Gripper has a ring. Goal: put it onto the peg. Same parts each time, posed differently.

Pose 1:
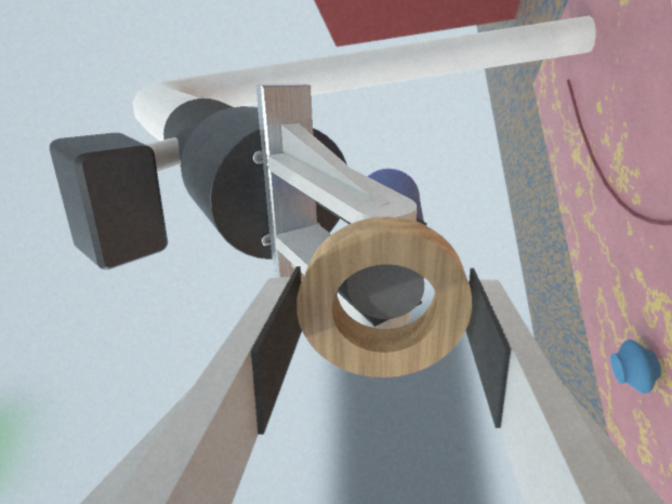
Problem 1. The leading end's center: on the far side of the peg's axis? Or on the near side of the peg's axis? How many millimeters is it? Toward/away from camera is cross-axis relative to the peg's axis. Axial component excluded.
0 mm
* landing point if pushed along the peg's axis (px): (386, 287)
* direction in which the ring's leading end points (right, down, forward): [-0.07, -0.36, 0.93]

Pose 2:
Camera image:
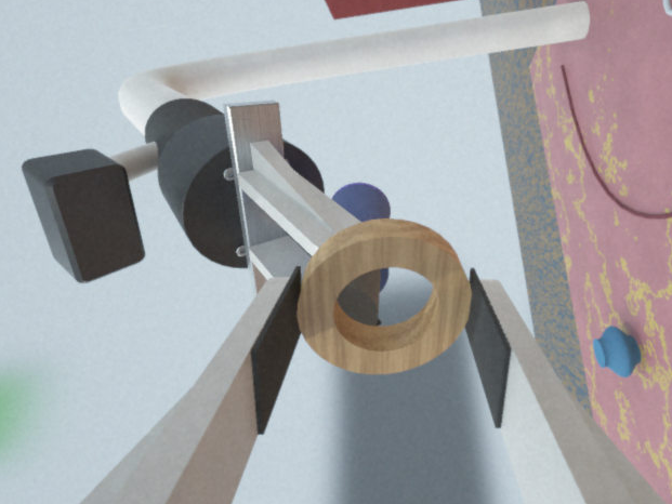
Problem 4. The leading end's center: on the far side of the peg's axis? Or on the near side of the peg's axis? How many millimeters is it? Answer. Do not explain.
12 mm to the near side
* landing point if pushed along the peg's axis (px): (385, 281)
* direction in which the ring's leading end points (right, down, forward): [-0.16, -0.42, 0.89]
